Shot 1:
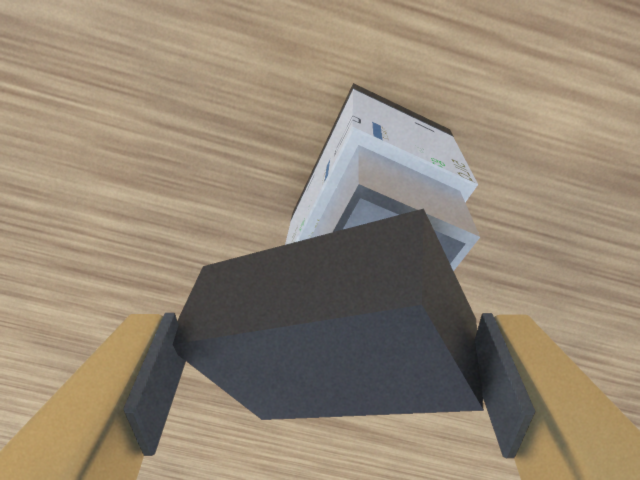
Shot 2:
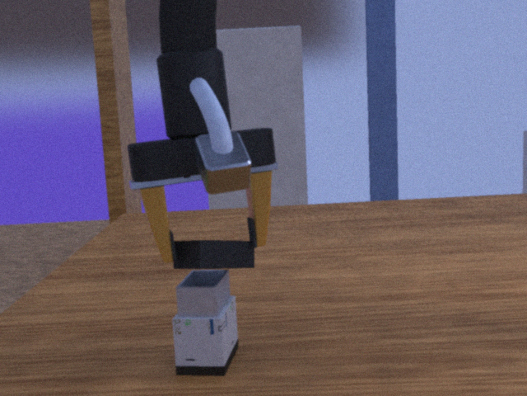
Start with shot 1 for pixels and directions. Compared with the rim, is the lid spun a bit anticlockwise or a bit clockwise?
clockwise

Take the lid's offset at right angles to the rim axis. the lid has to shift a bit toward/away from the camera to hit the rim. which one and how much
away, 6 mm

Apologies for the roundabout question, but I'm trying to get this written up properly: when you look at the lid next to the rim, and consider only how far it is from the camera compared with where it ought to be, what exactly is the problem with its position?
It's too close to the camera

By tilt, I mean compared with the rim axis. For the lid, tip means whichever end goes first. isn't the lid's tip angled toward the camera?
yes

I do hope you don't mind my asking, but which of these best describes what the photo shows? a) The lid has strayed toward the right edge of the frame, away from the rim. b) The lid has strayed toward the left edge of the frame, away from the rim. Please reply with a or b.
b

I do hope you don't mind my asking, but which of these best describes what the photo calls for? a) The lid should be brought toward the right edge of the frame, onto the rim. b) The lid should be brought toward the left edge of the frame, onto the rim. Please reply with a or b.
a

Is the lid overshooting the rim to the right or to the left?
left

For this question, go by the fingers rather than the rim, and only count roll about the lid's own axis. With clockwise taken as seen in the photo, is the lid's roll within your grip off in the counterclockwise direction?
Yes

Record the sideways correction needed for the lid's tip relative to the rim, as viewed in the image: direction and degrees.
Left, 7°

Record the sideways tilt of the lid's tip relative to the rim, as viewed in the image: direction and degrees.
Right, 7°

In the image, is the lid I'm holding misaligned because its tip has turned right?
Yes
